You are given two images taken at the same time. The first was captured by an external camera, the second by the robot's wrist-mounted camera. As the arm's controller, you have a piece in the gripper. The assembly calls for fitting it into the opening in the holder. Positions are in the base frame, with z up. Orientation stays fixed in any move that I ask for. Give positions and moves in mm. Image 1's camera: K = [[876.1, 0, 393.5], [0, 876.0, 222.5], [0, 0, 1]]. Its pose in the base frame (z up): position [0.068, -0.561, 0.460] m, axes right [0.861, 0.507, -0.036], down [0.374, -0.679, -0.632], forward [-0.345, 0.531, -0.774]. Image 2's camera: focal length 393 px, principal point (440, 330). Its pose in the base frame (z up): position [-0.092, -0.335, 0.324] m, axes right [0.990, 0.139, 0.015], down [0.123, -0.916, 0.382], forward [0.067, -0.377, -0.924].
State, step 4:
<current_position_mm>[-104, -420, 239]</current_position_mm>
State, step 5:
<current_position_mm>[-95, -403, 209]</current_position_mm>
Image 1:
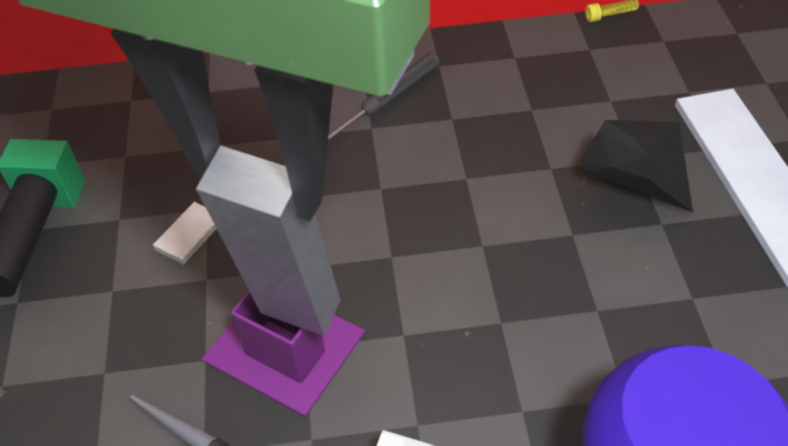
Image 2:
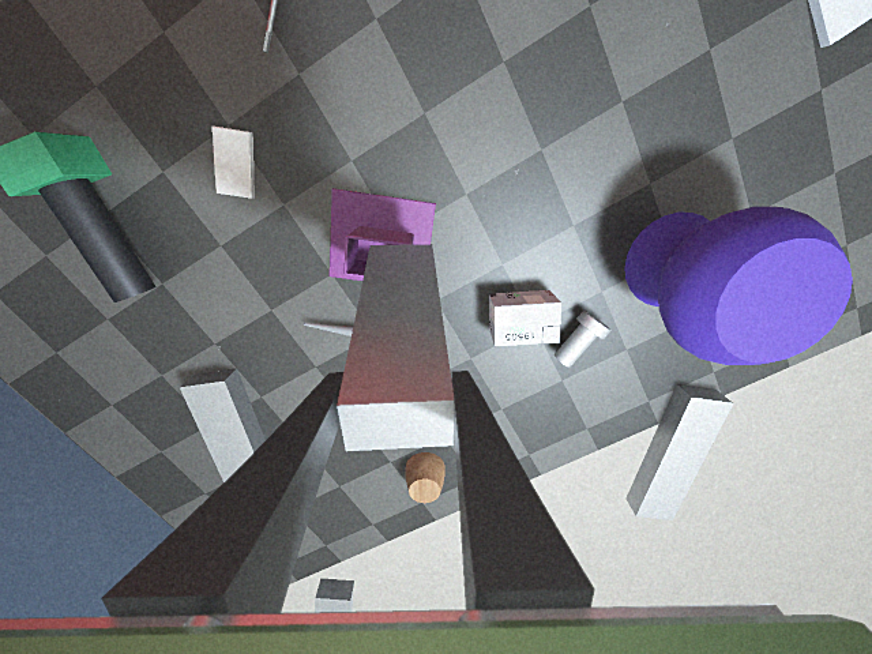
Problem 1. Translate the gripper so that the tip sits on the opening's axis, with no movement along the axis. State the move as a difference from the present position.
[-15, -3, 0]

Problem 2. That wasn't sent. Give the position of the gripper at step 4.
[-104, -420, 239]
